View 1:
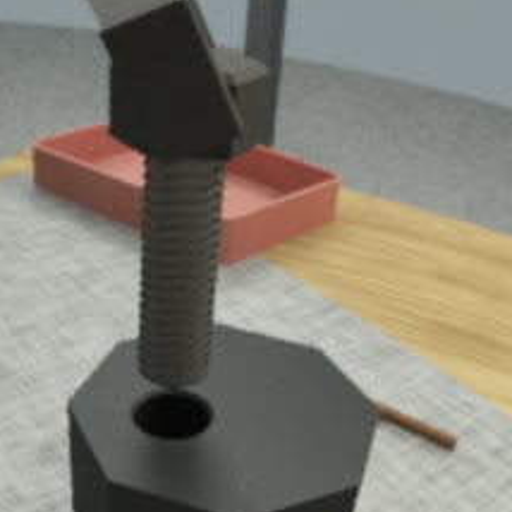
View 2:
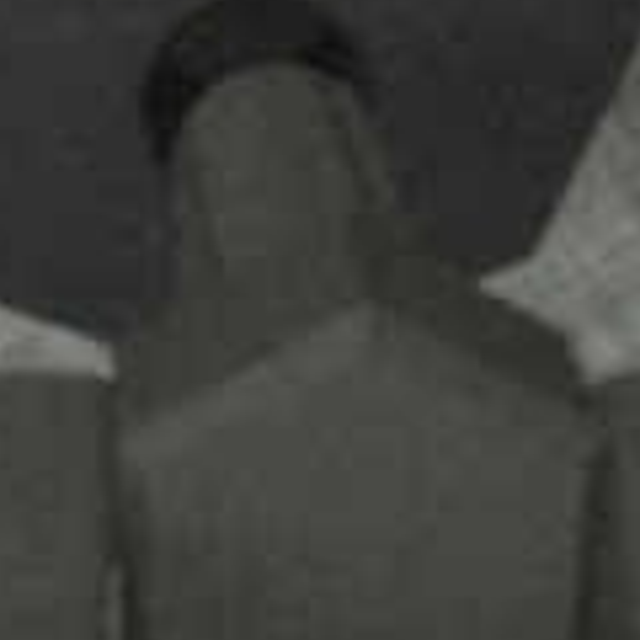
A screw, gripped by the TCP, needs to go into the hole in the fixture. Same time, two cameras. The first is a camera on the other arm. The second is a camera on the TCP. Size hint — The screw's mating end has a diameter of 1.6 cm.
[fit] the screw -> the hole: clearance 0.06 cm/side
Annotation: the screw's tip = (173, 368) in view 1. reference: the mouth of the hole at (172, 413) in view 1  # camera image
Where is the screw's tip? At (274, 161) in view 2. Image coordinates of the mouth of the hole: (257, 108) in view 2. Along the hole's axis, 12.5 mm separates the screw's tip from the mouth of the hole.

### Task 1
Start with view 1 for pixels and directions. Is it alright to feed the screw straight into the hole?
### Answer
No. Move the screw 1 mm further from the camera. Then slide it straight in.
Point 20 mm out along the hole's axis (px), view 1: (176, 337)
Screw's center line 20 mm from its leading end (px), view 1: (178, 286)
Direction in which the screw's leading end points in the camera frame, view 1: [-0.04, 0.80, 0.60]
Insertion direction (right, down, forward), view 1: [-0.04, 0.80, 0.60]
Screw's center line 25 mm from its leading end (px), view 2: (299, 282)
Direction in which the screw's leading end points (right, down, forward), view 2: [0.00, -0.46, 0.89]
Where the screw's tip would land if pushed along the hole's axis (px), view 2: (264, 112)
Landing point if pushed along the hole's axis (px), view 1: (170, 414)
